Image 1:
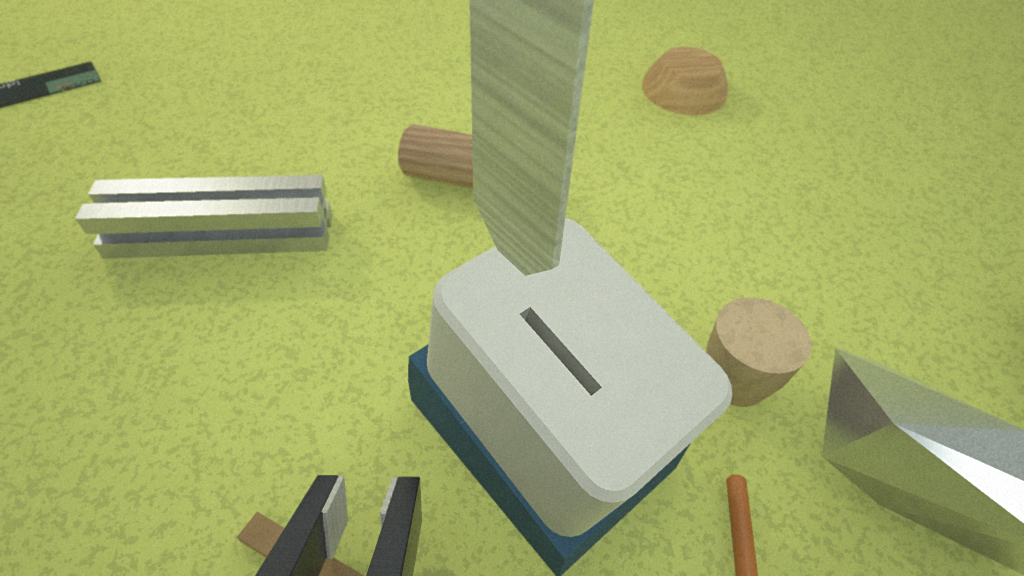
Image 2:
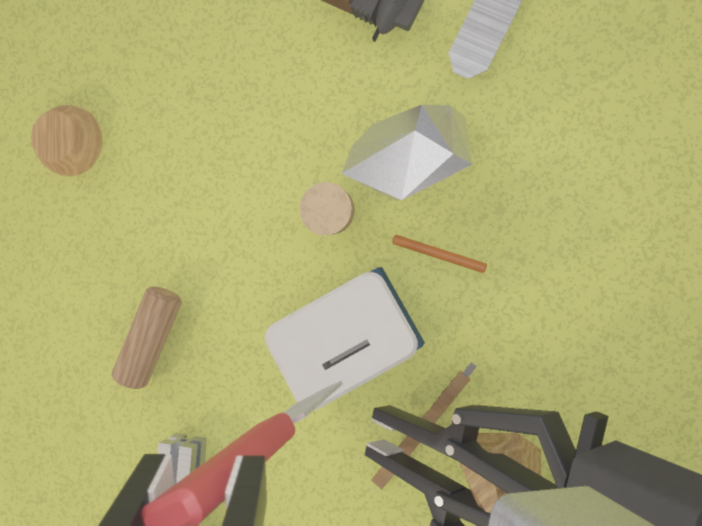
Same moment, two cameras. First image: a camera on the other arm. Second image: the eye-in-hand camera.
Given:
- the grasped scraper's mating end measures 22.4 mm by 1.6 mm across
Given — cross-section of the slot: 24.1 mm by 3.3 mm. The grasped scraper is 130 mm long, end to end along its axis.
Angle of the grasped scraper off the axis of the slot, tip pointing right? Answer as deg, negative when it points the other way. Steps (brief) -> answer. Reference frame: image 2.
Tip at (324, 389)
50 mm back along its center line: (285, 421)
If it were straight, that would be at (310, 408)
The difference has a component of 25.4 px left
At about 2.9 px/mm, that's 25.4 / 2.9 = 8.8 mm
Its rear end leans asin(8.8 / 50) = 10° that way, so its tip points right
So: 10
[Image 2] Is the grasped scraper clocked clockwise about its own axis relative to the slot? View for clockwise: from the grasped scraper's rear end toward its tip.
yes
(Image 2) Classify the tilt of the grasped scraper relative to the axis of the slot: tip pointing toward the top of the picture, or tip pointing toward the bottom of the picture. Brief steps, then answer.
Tip at (324, 389)
50 mm back along its center line: (285, 421)
If it were straight, that would be at (310, 408)
The difference has a component of 13.5 px toward the bottom of the picture
At about 2.96 px/mm, that's 13.5 / 2.96 = 4.6 mm
Its rear end leans asin(4.6 / 50) = 5° that way, so its tip points toward the top of the picture
So: up
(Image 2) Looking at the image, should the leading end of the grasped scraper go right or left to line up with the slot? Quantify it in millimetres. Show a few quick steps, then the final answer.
Tip at (324, 389), slot at (346, 354)
Gap along the axis ≈ 23.8 mm
Pushed straight in, it lands at (328, 383)
Its miss has a component of 17.3 px left
Scale that way ≈ 2.17 px/mm
Offset = 17.3 / 2.17 = 8.0 mm
So: 8.0 mm right
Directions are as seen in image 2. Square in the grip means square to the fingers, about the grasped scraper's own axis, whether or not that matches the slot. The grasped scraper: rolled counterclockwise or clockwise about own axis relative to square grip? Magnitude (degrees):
29 deg counterclockwise
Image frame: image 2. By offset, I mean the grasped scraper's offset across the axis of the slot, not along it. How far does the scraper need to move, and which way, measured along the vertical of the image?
13.0 mm toward the top
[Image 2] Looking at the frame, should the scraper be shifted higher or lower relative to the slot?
Higher
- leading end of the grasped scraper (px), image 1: (512, 261)
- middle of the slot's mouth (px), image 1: (559, 349)
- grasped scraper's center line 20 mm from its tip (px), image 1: (516, 177)
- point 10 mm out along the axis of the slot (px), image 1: (570, 328)
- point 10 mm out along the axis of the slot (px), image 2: (344, 356)
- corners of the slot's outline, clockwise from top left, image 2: (321, 364), (367, 338), (370, 345), (325, 370)
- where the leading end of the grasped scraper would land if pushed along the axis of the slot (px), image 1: (495, 322)
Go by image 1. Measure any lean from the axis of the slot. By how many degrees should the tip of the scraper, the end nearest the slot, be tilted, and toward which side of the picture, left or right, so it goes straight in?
10° to the left
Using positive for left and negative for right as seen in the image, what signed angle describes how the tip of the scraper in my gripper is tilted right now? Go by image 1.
-10°
